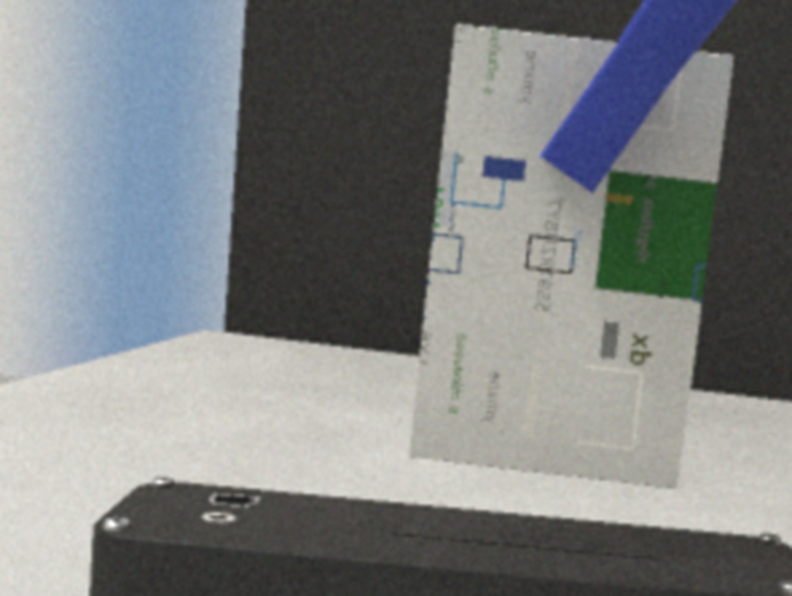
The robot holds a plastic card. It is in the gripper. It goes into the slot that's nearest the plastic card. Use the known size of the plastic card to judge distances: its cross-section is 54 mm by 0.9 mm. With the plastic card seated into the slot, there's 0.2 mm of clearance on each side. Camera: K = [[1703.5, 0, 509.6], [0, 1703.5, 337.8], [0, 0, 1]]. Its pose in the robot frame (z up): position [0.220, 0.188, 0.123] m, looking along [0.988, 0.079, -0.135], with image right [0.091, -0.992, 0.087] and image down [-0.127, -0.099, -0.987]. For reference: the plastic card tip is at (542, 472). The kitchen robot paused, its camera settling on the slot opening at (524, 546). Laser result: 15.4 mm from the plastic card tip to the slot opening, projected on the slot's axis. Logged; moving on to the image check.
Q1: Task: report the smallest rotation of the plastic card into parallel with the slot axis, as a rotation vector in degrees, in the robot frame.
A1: [-2, 0, 0]

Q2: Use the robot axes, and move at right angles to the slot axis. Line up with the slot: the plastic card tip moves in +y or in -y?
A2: +y

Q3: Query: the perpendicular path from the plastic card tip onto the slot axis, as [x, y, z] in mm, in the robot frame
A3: [-0.1, 2.4, 0.0]

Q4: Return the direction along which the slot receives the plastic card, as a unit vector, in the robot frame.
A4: [0.00, 0.00, -1.00]
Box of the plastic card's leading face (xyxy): [415, 457, 670, 488]
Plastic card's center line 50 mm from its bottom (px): (572, 225)
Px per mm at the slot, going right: 5.0
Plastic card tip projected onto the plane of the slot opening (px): (535, 547)
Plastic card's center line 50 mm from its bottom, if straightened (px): (565, 224)
